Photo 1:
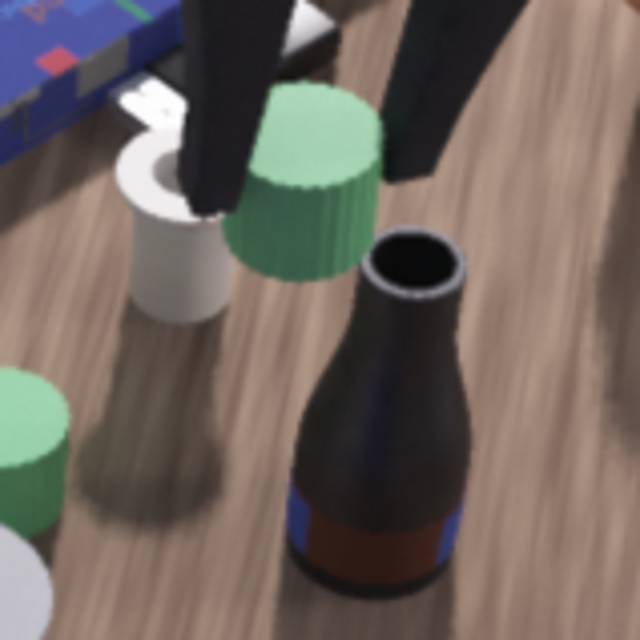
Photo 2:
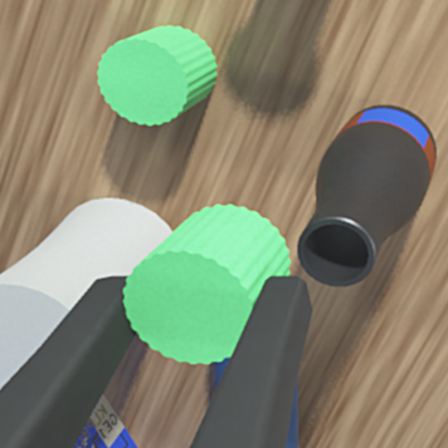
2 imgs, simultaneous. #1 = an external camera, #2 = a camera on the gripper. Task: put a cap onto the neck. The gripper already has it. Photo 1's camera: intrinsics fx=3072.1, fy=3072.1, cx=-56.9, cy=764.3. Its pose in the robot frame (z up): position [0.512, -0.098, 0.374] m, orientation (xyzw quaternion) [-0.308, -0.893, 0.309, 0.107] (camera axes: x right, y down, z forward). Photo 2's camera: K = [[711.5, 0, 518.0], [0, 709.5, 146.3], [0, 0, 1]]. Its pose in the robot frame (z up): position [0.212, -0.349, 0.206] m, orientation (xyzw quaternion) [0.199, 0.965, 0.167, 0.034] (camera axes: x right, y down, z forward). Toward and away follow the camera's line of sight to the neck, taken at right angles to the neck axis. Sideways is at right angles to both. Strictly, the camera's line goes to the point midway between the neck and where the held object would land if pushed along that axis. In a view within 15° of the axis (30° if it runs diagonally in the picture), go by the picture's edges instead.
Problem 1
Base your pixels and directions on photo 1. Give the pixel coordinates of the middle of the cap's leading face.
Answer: [298, 230]
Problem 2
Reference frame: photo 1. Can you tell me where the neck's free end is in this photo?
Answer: [413, 261]
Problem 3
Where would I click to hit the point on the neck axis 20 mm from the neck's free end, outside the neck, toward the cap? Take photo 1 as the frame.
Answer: [432, 147]
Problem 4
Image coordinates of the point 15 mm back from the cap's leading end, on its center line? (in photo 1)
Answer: [304, 144]
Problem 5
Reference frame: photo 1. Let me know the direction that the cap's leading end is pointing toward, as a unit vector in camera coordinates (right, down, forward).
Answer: [0.03, 0.61, 0.79]
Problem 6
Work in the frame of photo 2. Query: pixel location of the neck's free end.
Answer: [336, 253]
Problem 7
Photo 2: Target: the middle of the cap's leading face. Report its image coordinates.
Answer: [233, 257]
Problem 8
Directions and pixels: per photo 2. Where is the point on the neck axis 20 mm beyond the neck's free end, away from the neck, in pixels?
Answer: [306, 312]
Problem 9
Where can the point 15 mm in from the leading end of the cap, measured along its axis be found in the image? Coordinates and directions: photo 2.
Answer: [193, 303]
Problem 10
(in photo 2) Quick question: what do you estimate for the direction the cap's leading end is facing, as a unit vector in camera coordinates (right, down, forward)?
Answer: [0.03, -0.34, 0.94]
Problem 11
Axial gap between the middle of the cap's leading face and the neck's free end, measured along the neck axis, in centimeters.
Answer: 0.67 cm
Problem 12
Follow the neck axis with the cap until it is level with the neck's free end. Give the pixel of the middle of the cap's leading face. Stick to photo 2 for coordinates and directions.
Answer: [247, 239]
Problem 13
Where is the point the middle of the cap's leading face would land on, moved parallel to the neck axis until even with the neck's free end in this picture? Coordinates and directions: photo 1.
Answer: [293, 268]
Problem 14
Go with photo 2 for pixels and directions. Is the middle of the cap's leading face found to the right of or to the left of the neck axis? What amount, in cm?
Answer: Left, 1.51 cm
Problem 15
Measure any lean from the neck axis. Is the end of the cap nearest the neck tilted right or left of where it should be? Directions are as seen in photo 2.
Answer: right
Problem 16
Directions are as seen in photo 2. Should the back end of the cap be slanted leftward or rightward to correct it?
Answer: It should be slanted rightward.
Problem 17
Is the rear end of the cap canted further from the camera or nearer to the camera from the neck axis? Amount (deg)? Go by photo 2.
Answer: Further, 1 deg
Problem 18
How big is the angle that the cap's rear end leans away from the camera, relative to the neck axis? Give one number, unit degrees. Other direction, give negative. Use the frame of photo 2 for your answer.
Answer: 1
